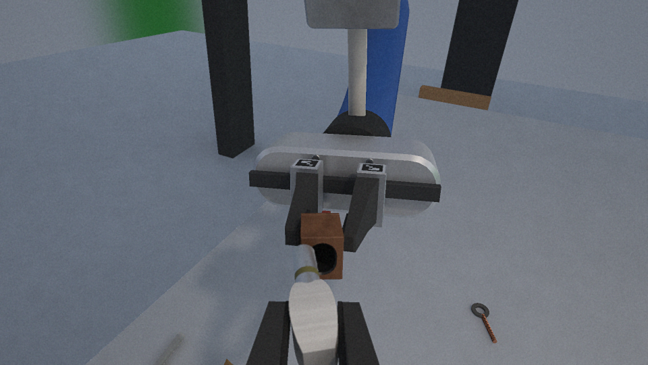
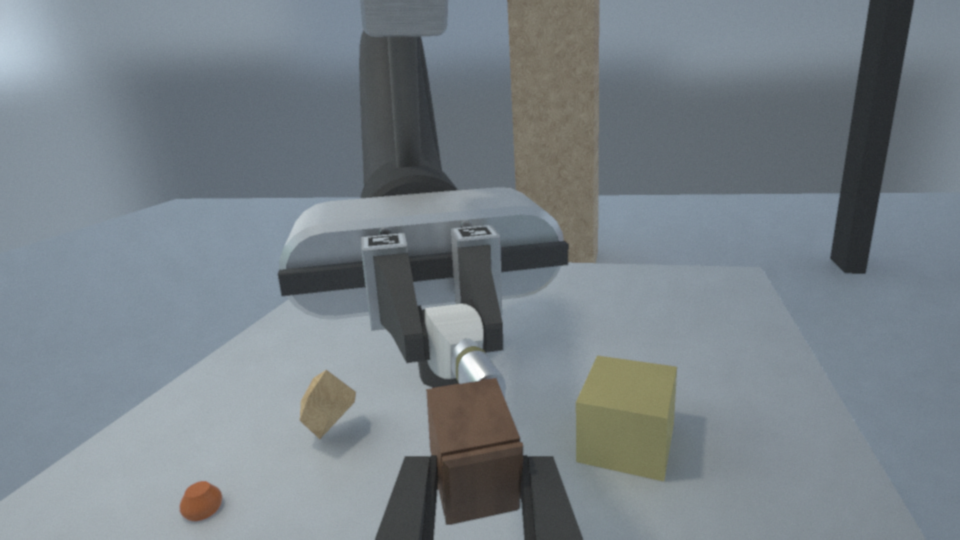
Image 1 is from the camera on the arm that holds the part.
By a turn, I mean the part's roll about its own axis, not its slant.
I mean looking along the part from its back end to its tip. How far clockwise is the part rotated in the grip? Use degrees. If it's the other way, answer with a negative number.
-4

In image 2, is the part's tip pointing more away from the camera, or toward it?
toward

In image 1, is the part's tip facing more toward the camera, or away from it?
away
